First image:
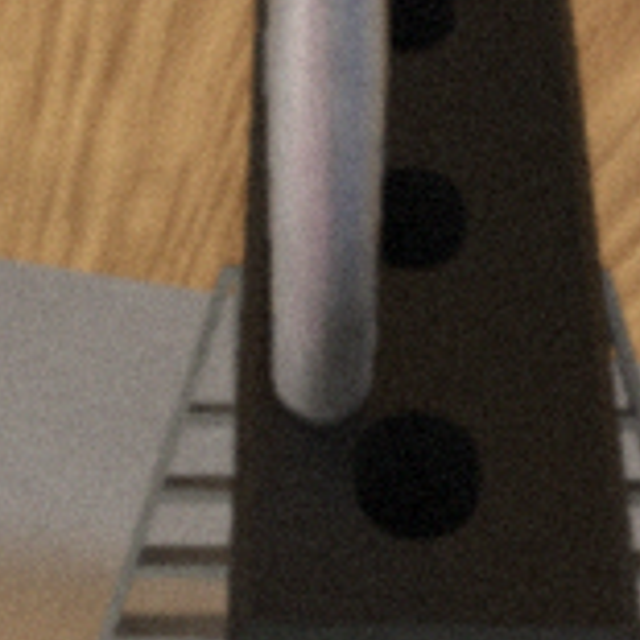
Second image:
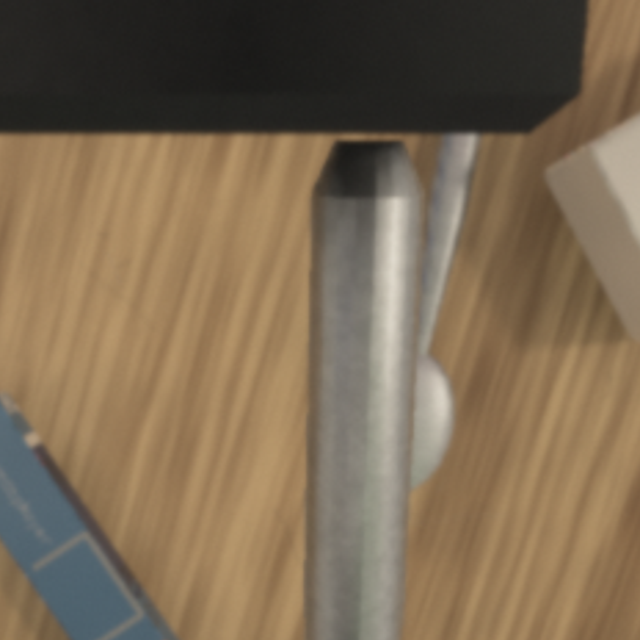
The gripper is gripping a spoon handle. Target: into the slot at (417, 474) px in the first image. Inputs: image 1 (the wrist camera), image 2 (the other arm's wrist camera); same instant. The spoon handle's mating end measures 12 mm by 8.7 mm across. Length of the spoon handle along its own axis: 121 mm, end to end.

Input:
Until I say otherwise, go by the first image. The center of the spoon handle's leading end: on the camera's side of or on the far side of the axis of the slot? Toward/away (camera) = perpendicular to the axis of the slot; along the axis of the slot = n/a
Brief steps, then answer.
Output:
The first image: leading end at (323, 393), slot at (417, 474)
The second image: leading end at (368, 140), slot at (260, 131)
Let g be the gap along the axis, d the offset away from the first image's camera, and s the offset to the right in the first image
s ≈ -9.1 mm
In the first image it looks 6.8 mm out along the axis: 0.6 g + 0.8 d + 0.04 s = 6.8
In the second image it looks 0.7 mm out along the axis: 1.0 g - 0.01 d = 0.7
Solving: g = 0.8 mm, d = 8.4 mm
=> far side
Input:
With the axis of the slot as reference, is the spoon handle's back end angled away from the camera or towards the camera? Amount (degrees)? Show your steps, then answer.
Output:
If it were straight, the spoon handle would be seen about 39° from end-on
It's seen about 39° from end-on
Its back end leans 39 - 39 = 0°
=> 0°
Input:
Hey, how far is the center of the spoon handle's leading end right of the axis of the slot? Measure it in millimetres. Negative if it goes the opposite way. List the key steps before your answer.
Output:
Leading end at (323, 393), slot at (417, 474)
Gap along the axis ≈ 0.8 mm
Pushed straight in, it lands at (323, 398)
Its miss has a component of 97.6 px left
Scale that way ≈ 10.75 px/mm
Offset = 97.6 / 10.75 = 9.1 mm
=> -9.1
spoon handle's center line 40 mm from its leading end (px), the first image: (326, 44)
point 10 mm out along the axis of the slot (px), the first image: (423, 405)
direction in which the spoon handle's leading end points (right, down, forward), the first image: [0.01, 0.53, 0.85]
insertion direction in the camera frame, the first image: [0.01, 0.53, 0.85]
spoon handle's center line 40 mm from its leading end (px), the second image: (352, 606)
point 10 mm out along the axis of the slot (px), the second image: (259, 273)
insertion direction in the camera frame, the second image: [0.00, -0.95, -0.31]
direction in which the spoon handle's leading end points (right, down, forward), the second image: [0.00, -0.95, -0.31]
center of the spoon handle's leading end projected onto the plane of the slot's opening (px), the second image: (369, 129)
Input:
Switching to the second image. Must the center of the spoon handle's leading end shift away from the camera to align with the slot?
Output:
no
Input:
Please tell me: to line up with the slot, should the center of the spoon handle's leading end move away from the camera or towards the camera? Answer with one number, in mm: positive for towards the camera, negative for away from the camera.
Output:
+9.3
